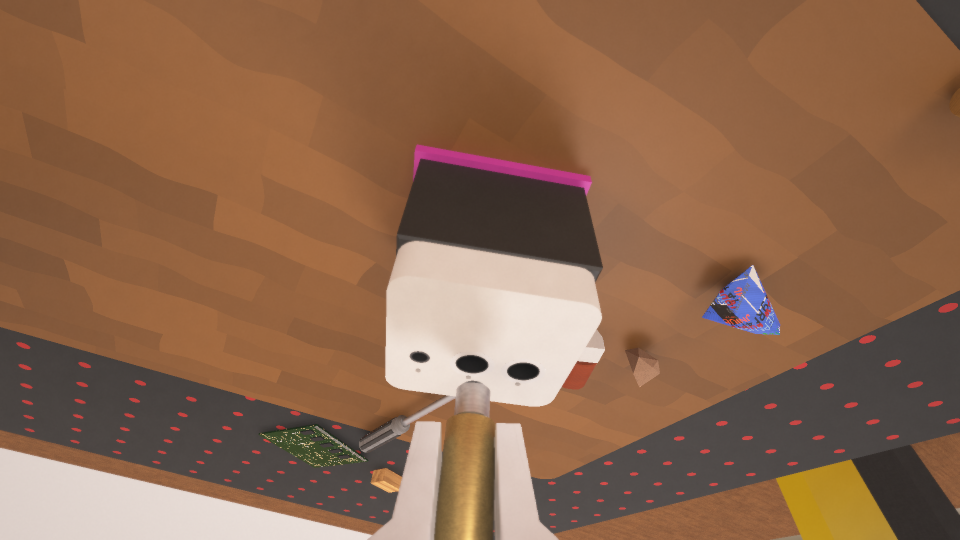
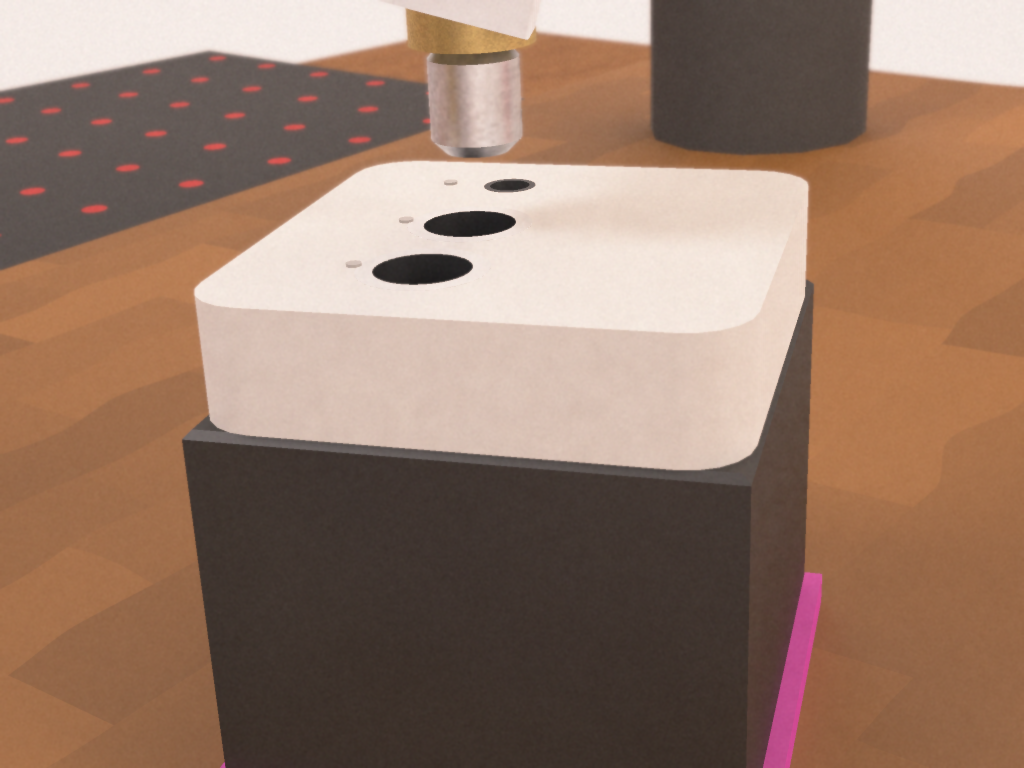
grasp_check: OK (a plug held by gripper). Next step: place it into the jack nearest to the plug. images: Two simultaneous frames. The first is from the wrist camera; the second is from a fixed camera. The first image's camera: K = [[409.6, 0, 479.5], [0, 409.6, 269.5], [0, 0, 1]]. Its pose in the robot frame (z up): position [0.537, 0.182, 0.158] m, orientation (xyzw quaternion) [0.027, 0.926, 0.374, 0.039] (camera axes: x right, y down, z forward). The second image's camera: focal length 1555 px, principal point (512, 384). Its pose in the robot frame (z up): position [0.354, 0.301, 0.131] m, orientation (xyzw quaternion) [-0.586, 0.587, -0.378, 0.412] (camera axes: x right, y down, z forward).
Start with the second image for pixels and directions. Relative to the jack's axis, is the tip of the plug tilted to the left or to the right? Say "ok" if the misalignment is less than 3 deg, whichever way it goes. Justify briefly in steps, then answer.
Tip at (477, 150)
10 mm back along its center line: (473, 73)
If it were straight, that would be at (473, 73)
The difference has a component of 0.0 px to the left
At about 7.8 px/mm, that's 0.0 / 7.8 = 0.0 mm
Its tail end leans asin(0.0 / 10) = 0° that way
=> ok
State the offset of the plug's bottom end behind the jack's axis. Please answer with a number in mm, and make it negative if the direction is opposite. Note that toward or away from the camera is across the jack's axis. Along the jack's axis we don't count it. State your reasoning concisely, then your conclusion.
The second image: tip at (477, 150), jack at (469, 223)
The first image: tip at (473, 386), jack at (472, 364)
Let g be the gap along the axis, d the offset away from the second image's camera, and s the offset to the right in the second image
s ≈ 1.6 mm
In the second image it looks 9.5 mm out along the axis: 0.96 g + 0.28 d = 9.5
In the first image it looks 1.2 mm across the axis (right is positive): -0.98 d - 0.19 s = 1.2
Solving: g = 10.3 mm, d = -1.5 mm
=> -1.5
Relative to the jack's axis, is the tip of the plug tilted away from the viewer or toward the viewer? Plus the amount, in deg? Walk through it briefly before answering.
Tip at (477, 150)
10 mm back along its center line: (473, 73)
If it were straight, that would be at (473, 73)
The difference has a component of 0.0 px toward the viewer
At about 1.48 px/mm, that's 0.0 / 1.48 = 0.0 mm
Its tail end leans asin(0.0 / 10) = 0° that way
=> 0 deg
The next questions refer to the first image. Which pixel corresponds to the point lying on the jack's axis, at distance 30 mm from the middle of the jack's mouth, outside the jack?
(465, 444)
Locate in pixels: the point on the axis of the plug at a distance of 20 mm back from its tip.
(469, 443)
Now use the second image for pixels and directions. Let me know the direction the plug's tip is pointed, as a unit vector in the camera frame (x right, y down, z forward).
[0.04, 0.93, 0.38]
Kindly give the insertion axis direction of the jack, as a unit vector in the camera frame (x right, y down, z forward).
[0.04, 0.93, 0.38]
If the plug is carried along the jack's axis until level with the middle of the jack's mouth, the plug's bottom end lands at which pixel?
(481, 226)
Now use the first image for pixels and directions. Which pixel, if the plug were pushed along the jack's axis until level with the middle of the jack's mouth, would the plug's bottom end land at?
(475, 361)
